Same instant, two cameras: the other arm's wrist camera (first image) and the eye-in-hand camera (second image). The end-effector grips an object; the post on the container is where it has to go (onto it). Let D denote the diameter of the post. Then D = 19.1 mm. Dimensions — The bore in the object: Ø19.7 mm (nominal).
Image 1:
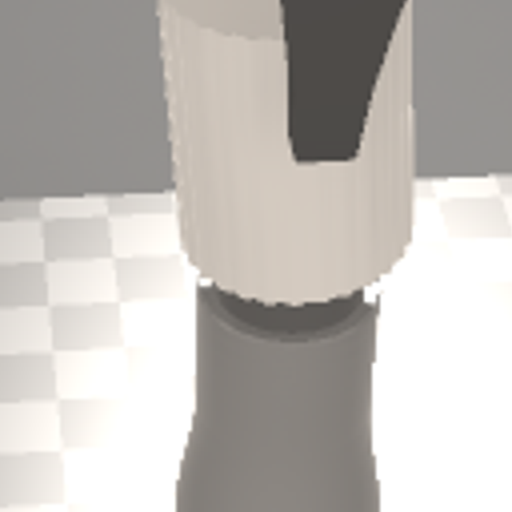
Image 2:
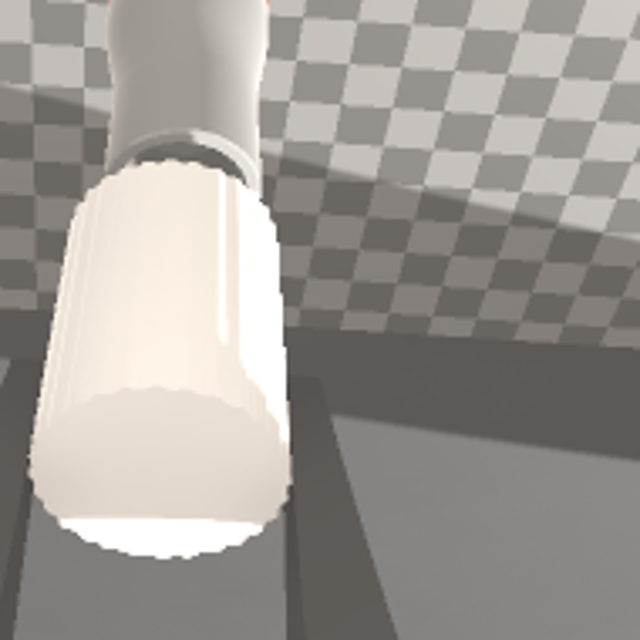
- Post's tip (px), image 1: x=289, y=284
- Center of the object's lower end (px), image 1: x=296, y=227
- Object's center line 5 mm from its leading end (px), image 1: x=294, y=188
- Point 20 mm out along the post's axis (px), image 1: x=297, y=124
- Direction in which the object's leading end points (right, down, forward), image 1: [0.06, 0.74, 0.67]
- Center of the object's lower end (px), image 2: x=172, y=242
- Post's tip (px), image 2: x=182, y=190
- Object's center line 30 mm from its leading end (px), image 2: x=160, y=467
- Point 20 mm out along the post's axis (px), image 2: x=178, y=325
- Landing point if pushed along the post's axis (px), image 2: x=174, y=192
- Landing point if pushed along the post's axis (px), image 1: x=293, y=289
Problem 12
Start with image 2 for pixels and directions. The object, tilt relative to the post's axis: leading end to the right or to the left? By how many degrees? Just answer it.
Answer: Right, 0.7°
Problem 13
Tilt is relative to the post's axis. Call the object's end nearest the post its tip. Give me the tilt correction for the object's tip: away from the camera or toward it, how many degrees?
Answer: Toward the camera, 5.2°
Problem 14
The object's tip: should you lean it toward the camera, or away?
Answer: toward
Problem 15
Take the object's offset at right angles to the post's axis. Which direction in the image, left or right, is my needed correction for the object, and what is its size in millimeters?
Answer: Right, 0.9 mm
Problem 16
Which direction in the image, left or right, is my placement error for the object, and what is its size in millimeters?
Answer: Left, 0.9 mm
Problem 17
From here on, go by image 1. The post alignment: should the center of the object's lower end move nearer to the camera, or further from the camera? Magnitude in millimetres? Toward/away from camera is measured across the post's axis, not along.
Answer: Further, 0.8 mm
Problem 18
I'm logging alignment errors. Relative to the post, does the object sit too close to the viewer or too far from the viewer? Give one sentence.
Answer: It sits too close to the viewer.
